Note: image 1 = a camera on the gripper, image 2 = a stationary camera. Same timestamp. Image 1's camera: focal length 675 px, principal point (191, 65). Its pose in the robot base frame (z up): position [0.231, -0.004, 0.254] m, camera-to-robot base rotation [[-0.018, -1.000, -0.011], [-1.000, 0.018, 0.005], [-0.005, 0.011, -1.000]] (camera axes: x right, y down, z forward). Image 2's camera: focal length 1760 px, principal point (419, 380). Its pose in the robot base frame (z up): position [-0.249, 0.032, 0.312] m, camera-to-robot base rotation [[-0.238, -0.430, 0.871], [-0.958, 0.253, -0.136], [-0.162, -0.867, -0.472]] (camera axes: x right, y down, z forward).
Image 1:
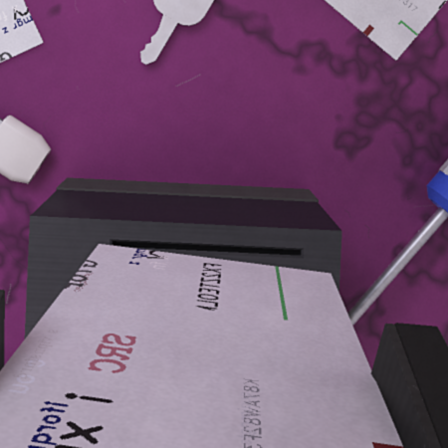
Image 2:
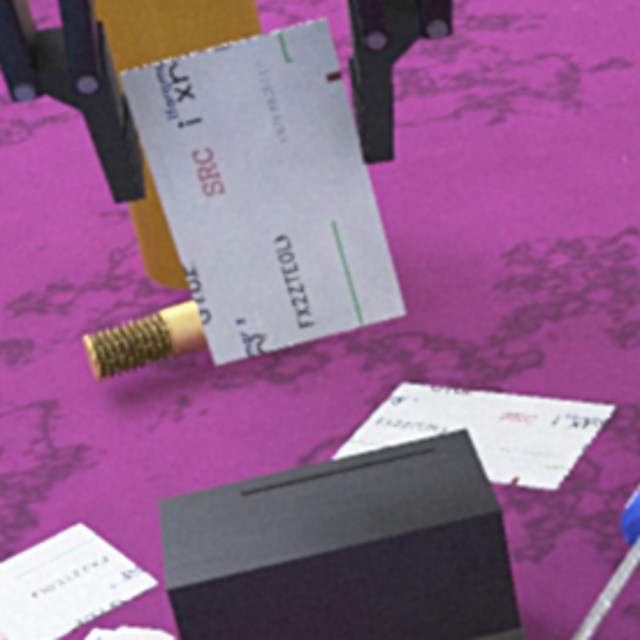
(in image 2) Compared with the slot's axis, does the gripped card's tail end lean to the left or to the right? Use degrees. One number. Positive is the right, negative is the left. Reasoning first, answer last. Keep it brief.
Tip at (311, 339)
50 mm back along its center line: (261, 175)
If it were straight, that would be at (274, 171)
The difference has a component of 13.4 px to the left
At about 3.83 px/mm, that's 13.4 / 3.83 = 3.5 mm
Its tail end leans asin(3.5 / 50) = 4° that way, so its tip points to the right
Final answer: -4

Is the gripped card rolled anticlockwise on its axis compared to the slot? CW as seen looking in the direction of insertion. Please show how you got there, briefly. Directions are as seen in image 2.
Across its tip, its midline runs from (221, 363) to (401, 315)
Matched to the slot, that would run from (221, 366) to (400, 313)
So it's rolled about 3° clockwise
Final answer: No

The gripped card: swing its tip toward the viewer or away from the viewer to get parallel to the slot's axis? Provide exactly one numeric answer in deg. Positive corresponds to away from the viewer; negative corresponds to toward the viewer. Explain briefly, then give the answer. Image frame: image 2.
If it were straight, the gripped card would be seen about 64° from end-on
It's seen about 64° from end-on
Its tail end leans 64 - 64 = 0°
Final answer: 0

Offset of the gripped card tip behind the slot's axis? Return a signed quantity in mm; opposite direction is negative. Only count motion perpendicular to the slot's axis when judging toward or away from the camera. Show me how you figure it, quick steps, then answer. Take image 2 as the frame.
Image 2: tip at (311, 339), slot at (338, 470)
Image 1: tip at (213, 260), slot at (206, 248)
Let g be the gap along the axis, d the offset away from image 2's camera, and s the offset to the right in image 2
s ≈ 0.3 mm
In image 2 it looks 36.8 mm out along the axis: 0.86 g + 0.51 d = 36.8
In image 1 it looks 2.6 mm out along the axis: 0.27 g - 0.95 d + 0.13 s = 2.6
Solving: g = 38.0 mm, d = 8.1 mm
Final answer: +8.1

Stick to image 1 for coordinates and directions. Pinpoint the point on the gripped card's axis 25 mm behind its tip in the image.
(207, 297)

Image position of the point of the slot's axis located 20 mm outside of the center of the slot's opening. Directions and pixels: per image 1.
(207, 270)

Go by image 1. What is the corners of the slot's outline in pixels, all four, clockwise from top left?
(114, 241), (299, 250), (298, 256), (113, 247)

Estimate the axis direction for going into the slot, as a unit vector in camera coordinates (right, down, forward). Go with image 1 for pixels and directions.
[0.00, -0.01, 1.00]

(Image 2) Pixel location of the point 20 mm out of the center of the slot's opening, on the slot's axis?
(325, 409)

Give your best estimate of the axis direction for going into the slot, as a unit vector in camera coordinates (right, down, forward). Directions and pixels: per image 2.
[0.16, 0.87, 0.47]

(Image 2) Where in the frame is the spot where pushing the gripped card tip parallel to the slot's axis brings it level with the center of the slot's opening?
(336, 456)

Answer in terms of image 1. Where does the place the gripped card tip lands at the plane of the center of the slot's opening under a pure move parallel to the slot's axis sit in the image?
(209, 220)

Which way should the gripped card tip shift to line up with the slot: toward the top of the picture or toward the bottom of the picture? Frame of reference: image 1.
Down
